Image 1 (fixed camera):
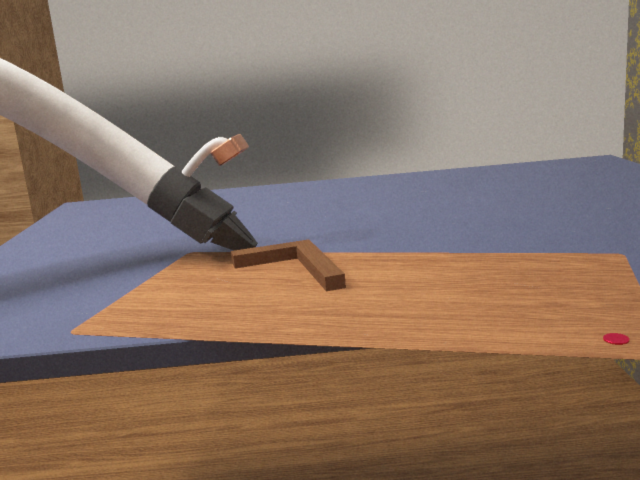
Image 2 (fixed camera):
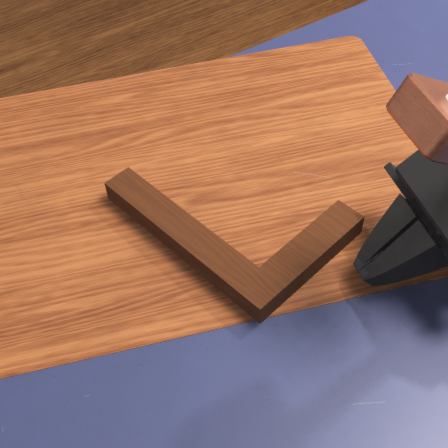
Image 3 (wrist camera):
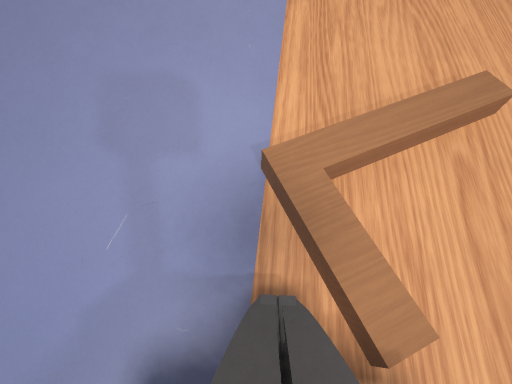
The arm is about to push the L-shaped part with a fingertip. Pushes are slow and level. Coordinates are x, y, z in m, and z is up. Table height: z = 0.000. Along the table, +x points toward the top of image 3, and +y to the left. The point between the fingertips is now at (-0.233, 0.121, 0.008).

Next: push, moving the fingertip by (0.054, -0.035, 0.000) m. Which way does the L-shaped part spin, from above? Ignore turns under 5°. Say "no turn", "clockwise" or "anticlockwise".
no turn

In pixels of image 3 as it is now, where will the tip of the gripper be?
(338, 200)
